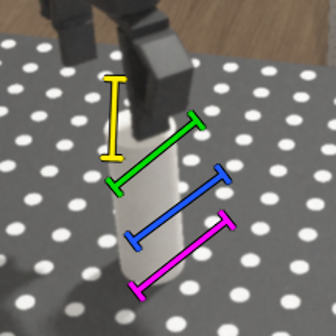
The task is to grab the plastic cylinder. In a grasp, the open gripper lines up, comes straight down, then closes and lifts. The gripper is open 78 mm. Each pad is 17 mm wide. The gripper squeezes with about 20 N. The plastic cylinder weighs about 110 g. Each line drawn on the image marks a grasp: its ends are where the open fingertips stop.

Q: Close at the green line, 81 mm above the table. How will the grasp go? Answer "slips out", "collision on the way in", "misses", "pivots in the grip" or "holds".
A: holds
